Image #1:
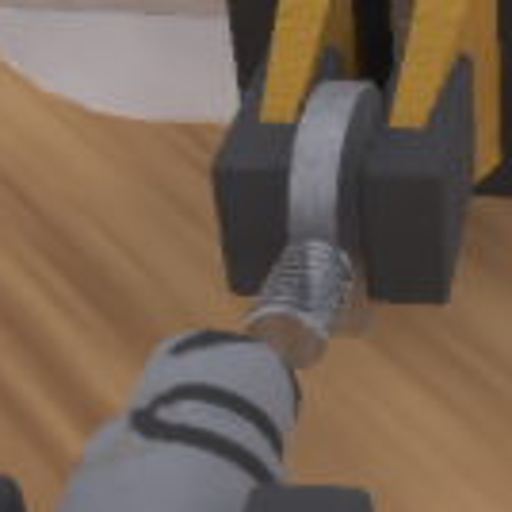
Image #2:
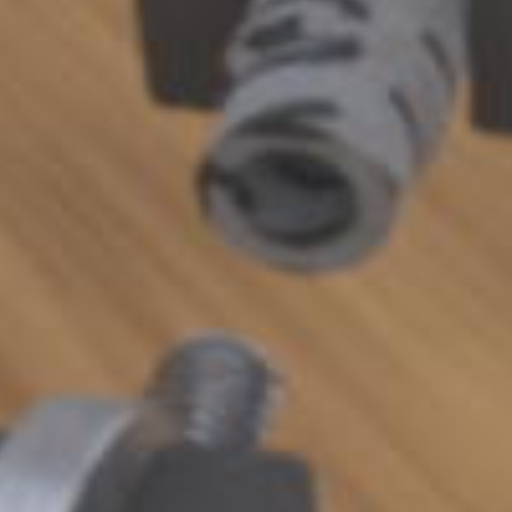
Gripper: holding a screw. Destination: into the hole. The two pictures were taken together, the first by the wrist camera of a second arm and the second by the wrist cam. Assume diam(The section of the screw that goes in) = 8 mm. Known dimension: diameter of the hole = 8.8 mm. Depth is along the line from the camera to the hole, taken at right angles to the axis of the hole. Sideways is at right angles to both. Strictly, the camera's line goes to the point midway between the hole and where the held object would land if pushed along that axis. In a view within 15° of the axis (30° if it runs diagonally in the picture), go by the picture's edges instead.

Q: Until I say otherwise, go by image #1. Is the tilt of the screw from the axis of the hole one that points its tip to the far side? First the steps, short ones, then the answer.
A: Tip at [283, 341]
20 mm back along its center line: [342, 211]
If it were straight, that would be at [328, 211]
The difference has a component of 4.7 px to the near side
At about 7.47 px/mm, that's 4.7 / 7.47 = 0.6 mm
Its back end leans asin(0.6 / 20) = 2° that way, so its tip points to the far side
Answer: yes
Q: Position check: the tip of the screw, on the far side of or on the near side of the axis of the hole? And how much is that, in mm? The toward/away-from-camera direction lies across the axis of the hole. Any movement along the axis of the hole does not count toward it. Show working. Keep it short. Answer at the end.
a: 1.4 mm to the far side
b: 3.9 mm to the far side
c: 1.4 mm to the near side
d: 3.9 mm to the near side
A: Image #1: tip at [283, 341], hole at [222, 389]
Image #2: tip at [224, 375], hole at [294, 199]
Let g be the gap along the axis, d the offset away from image #1's camera, and s the offset to the right in image #1
s ≈ 3.5 mm
In image #1 it looks 5.7 mm out along the axis: 0.73 g - 0.68 d + 0.01 s = 5.7
In image #2 it looks 11.6 mm out along the axis: 0.68 g + 0.54 d + 0.49 s = 11.6
Solving: g = 11.4 mm, d = 3.9 mm
Answer: b
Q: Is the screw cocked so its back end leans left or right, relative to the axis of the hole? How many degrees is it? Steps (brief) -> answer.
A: Tip at [283, 341]
20 mm back along its center line: [342, 211]
If it were straight, that would be at [328, 211]
The difference has a component of 13.3 px right
At about 9.6 px/mm, that's 13.3 / 9.6 = 1.4 mm
Its back end leans asin(1.4 / 20) = 4° that way, so its tip points left
Answer: right, 4°
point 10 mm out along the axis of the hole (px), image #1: [253, 310]
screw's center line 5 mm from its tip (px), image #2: [194, 433]
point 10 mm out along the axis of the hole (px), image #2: [252, 303]
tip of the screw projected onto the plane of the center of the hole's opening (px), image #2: [273, 253]
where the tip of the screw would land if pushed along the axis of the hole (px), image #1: [251, 432]
